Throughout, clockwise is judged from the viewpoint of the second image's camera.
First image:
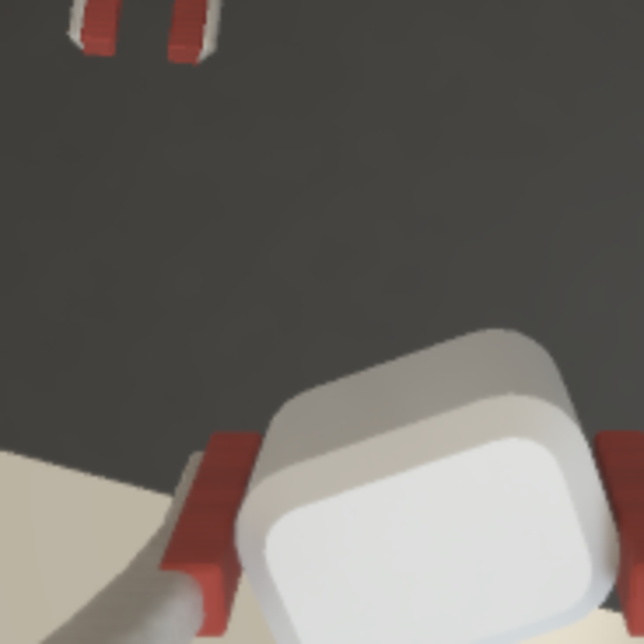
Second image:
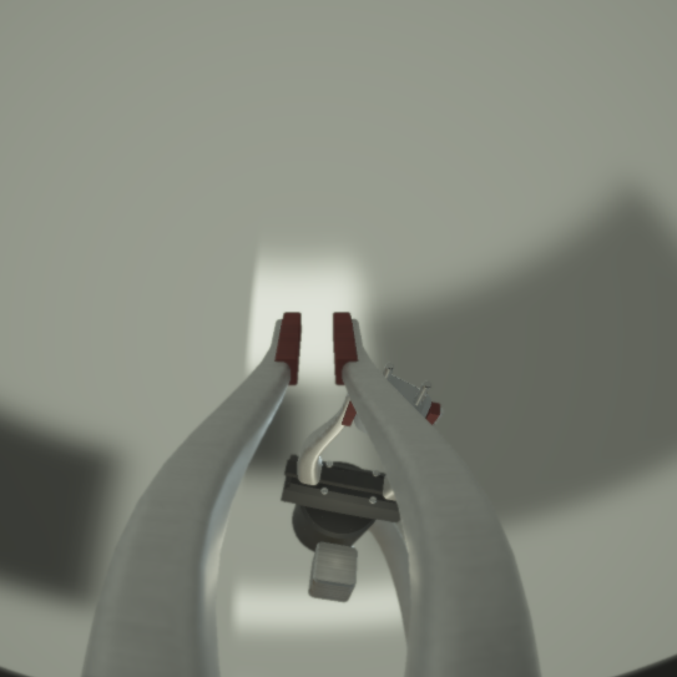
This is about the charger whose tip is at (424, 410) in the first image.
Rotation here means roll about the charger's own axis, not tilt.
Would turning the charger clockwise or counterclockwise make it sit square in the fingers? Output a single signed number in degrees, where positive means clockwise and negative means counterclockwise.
-19.5

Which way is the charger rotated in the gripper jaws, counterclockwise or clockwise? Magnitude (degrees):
Clockwise, 19.5 deg
